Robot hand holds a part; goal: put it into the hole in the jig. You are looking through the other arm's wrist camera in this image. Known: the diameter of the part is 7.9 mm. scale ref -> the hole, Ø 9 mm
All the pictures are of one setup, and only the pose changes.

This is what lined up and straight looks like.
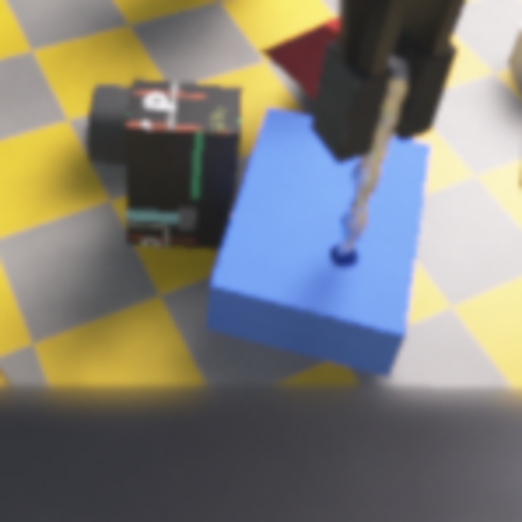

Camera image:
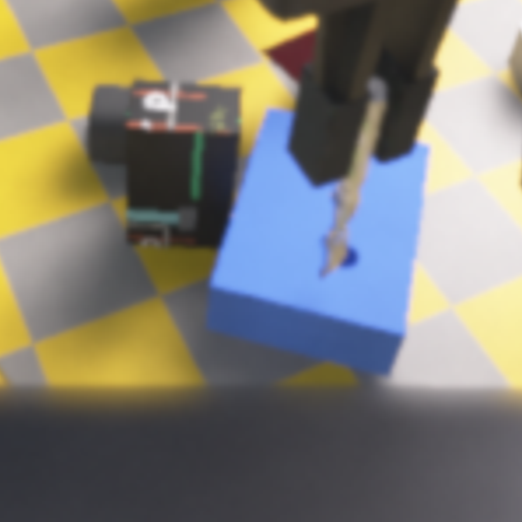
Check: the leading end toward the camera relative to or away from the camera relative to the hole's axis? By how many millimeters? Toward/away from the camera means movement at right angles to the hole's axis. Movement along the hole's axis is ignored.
13 mm toward
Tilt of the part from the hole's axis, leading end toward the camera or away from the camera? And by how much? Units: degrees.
0 degrees

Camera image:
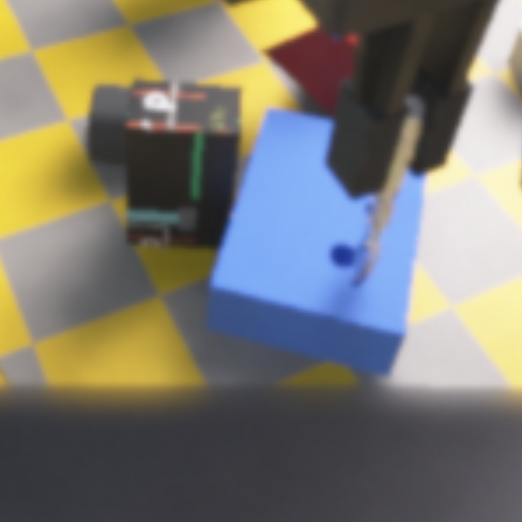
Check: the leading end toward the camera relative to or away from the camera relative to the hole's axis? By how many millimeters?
6 mm toward
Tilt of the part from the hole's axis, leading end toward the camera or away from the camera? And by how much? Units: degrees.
0 degrees

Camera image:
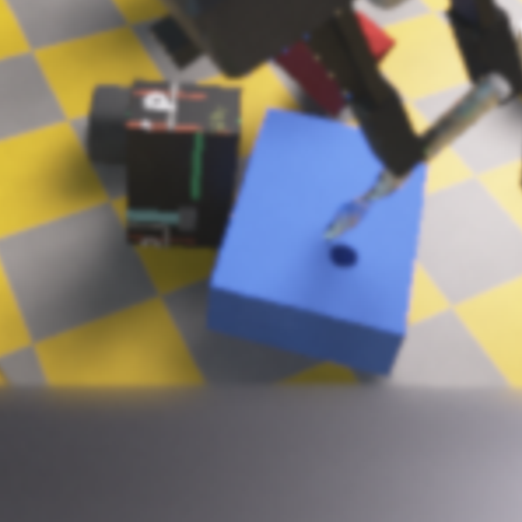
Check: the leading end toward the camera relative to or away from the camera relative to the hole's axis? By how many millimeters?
6 mm away
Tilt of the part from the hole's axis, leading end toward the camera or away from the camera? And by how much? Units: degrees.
11 degrees toward

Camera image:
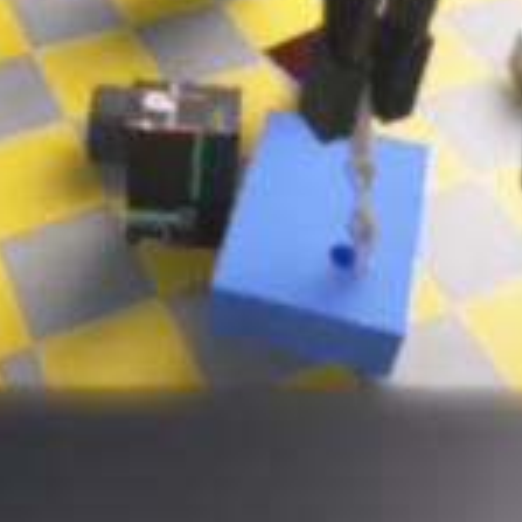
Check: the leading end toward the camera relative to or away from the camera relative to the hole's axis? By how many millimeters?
3 mm toward
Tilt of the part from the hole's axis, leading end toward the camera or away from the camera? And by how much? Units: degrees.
21 degrees toward

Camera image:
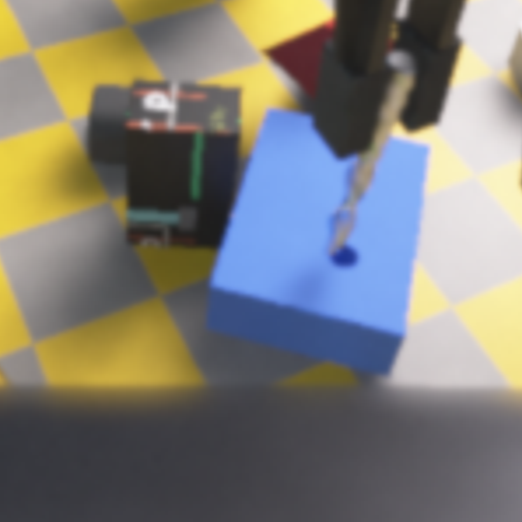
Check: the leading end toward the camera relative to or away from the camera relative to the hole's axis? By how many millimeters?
3 mm toward
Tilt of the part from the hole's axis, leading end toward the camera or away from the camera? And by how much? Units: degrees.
4 degrees toward

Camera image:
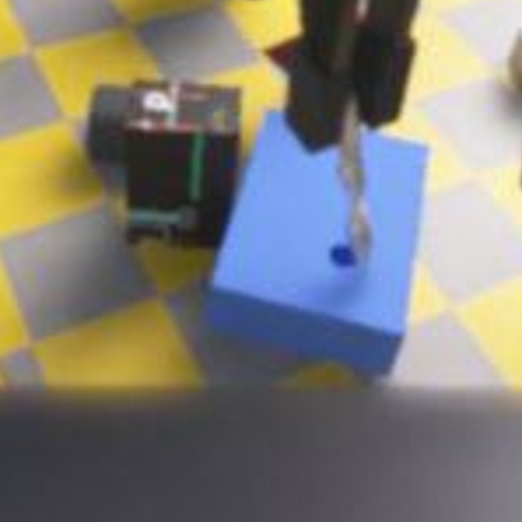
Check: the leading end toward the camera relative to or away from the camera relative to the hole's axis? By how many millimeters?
6 mm toward
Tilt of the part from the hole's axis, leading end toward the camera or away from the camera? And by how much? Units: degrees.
18 degrees toward

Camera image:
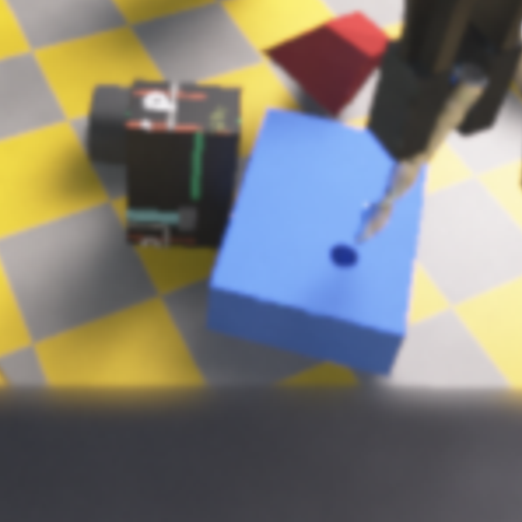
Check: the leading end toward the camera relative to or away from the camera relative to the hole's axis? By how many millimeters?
2 mm away
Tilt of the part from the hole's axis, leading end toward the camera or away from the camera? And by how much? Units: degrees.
0 degrees
